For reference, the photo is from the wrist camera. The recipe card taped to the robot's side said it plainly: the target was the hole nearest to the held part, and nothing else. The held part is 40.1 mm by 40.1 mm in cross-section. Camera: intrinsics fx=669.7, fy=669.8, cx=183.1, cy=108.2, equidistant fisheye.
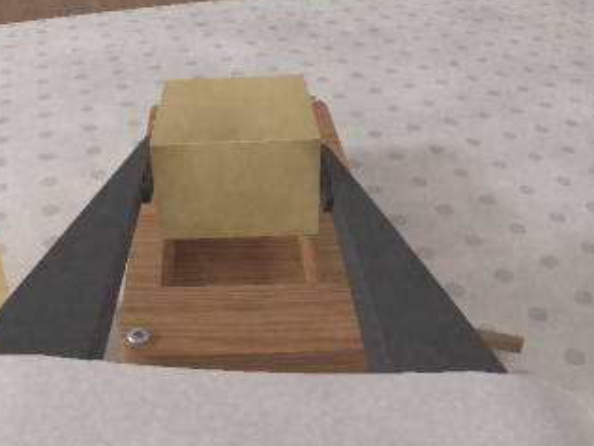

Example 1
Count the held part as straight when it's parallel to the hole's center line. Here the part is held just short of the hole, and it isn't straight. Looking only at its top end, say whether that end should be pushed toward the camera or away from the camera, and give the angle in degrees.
Toward the camera, 2°

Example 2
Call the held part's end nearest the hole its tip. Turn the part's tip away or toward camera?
away

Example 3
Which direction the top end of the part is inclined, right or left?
It is inclined to the left.

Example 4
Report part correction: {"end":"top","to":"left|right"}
{"end":"top","to":"right"}

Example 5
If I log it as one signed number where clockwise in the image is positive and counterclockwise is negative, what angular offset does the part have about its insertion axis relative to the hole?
2°

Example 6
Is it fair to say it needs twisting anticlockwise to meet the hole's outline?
Yes

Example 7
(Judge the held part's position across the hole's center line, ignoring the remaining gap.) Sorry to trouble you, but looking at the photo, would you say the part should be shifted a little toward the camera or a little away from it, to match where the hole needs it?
away

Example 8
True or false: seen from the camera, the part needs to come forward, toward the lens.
False

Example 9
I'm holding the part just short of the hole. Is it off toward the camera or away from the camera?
It's off toward the camera.
